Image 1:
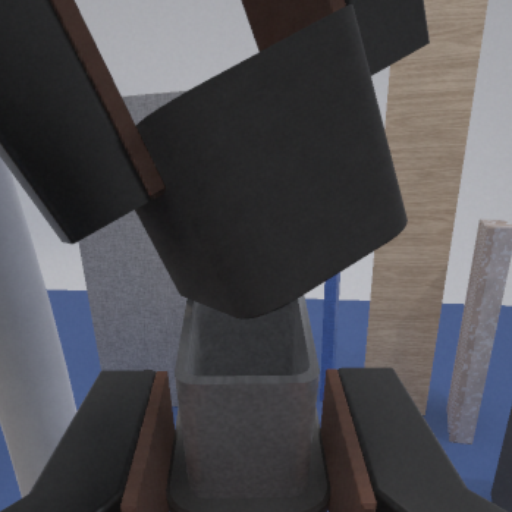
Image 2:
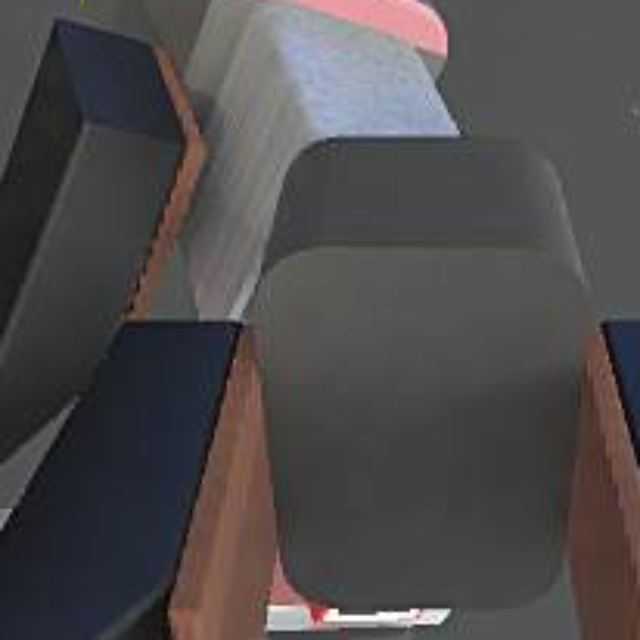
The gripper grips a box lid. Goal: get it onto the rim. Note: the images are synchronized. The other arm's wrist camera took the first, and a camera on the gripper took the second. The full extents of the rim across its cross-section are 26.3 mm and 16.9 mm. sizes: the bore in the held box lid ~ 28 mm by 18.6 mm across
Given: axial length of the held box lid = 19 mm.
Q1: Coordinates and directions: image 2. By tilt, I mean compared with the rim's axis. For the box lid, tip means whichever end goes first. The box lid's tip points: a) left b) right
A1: b
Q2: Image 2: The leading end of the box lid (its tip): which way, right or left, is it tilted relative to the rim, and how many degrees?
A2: Right, 12°
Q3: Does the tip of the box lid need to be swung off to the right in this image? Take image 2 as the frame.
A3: No.
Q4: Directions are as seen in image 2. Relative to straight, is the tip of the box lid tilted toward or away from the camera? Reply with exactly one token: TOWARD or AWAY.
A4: AWAY
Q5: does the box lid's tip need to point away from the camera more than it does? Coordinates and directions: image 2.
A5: no
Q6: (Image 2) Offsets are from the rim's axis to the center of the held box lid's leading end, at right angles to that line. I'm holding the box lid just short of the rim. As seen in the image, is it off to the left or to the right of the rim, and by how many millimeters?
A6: To the right, 5 mm
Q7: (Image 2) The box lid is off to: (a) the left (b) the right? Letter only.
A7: b
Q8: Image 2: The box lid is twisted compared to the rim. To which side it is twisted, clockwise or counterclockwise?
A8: Counterclockwise
